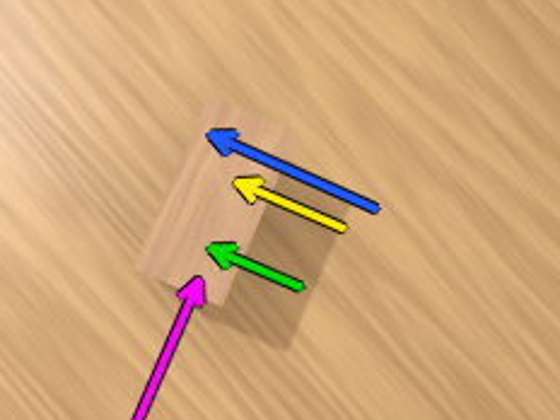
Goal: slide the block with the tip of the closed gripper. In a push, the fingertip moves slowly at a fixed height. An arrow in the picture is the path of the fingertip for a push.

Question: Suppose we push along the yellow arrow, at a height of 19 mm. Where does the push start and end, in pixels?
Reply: From (342, 227) to (238, 182)

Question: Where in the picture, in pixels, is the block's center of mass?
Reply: (214, 207)

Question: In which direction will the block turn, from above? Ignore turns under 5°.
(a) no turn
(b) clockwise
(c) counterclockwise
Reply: c
